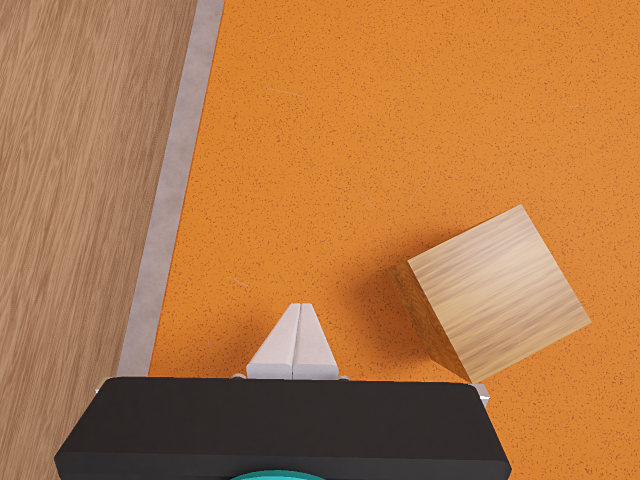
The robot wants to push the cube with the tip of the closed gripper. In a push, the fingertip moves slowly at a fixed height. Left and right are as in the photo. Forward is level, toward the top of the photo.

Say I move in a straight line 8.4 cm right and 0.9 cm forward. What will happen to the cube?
It slides along with almost no turn.

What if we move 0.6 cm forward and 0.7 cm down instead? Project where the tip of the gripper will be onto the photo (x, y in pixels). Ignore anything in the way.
(302, 300)

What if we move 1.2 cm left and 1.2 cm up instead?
(272, 314)

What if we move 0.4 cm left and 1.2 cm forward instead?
(292, 287)
